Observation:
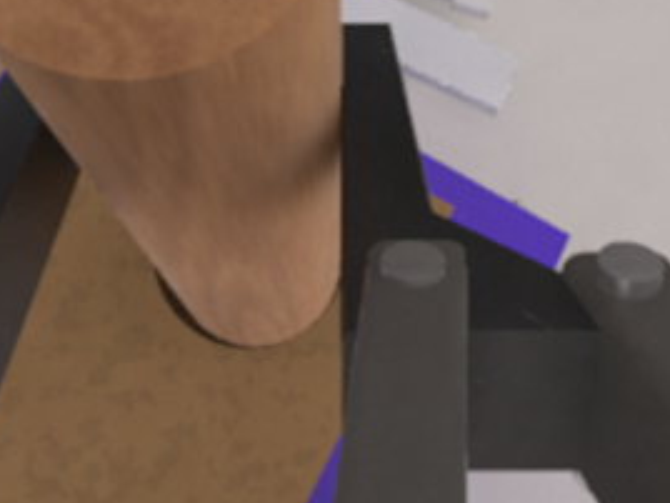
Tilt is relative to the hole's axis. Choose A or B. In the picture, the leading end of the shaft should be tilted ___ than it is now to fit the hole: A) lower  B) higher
A

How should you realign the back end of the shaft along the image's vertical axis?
Tilt it up

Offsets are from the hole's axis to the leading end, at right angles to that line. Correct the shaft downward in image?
No

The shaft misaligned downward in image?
Yes

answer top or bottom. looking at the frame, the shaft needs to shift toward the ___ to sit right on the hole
top

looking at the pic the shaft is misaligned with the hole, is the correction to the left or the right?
to the left

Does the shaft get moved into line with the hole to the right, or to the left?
left

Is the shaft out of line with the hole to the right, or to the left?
right

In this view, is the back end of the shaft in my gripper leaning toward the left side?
Yes

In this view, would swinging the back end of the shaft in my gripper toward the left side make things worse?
Yes
